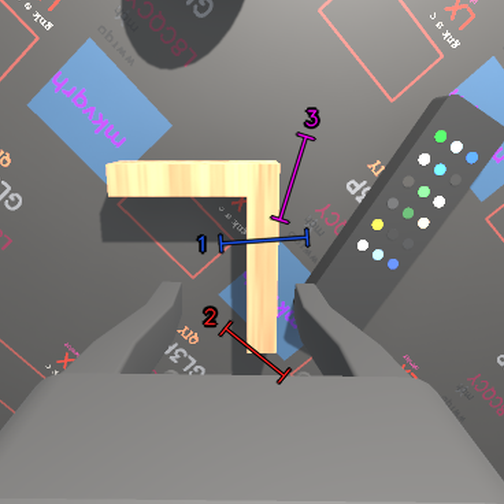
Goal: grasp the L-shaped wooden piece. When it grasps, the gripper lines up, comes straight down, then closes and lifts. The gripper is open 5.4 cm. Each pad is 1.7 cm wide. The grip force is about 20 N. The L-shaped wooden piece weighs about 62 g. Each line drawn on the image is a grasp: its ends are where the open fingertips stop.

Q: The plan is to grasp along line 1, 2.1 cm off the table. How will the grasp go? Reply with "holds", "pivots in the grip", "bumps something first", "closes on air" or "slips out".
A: holds
